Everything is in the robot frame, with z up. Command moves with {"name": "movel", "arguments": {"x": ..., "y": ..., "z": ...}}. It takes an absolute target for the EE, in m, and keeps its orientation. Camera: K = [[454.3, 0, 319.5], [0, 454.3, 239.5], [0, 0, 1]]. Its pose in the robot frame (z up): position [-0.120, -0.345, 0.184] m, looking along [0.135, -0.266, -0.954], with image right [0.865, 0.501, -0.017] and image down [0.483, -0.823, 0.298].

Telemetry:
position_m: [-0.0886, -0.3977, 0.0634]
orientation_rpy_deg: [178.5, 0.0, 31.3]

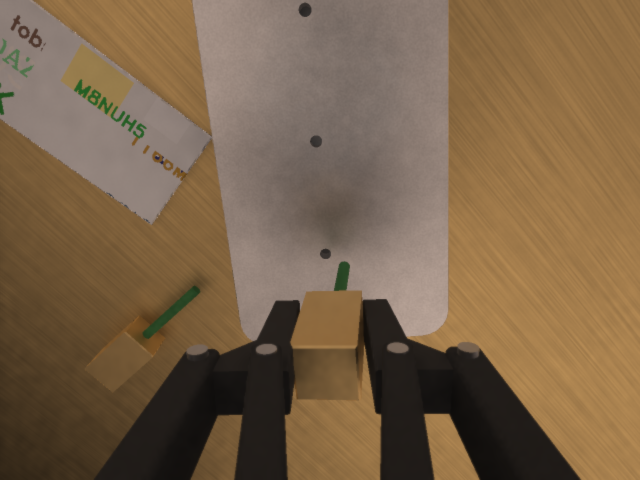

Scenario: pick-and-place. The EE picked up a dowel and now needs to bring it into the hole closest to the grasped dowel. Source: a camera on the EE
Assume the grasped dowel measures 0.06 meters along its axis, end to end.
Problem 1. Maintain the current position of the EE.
{"name": "movel", "arguments": {"x": -0.0886, "y": -0.3977, "z": 0.0634}}
